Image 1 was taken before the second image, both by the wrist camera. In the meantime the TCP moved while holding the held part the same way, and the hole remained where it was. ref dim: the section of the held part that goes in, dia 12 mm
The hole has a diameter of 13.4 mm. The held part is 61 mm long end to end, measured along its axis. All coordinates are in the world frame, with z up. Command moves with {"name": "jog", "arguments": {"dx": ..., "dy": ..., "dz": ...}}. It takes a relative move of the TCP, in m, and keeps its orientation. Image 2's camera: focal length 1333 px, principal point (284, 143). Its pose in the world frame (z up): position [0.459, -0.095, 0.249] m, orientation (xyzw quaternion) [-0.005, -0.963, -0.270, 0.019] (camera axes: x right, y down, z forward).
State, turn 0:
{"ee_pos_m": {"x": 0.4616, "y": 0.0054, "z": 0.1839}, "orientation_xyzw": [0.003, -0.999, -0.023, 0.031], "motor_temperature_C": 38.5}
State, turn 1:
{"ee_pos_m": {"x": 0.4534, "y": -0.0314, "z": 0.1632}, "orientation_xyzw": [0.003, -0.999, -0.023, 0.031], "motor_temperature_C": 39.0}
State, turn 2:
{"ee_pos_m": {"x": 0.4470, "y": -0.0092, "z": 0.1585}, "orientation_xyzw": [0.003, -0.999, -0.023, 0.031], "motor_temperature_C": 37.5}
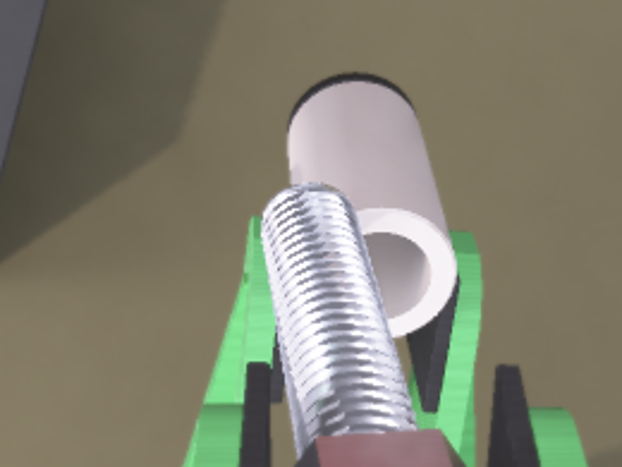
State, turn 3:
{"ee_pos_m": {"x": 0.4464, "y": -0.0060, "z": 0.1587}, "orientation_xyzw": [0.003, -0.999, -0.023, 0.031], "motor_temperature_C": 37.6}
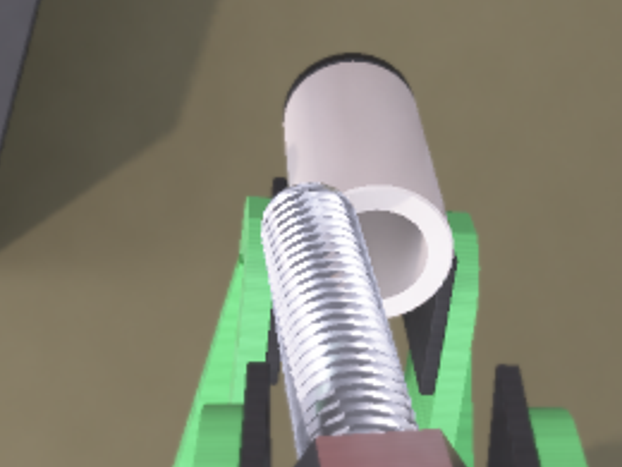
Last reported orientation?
[0.003, -0.999, -0.023, 0.031]
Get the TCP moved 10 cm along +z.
{"name": "jog", "arguments": {"dx": 0.0000, "dy": 0.0000, "dz": 0.1000}}
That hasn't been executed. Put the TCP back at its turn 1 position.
{"name": "jog", "arguments": {"dx": 0.0070, "dy": -0.0254, "dz": 0.0045}}
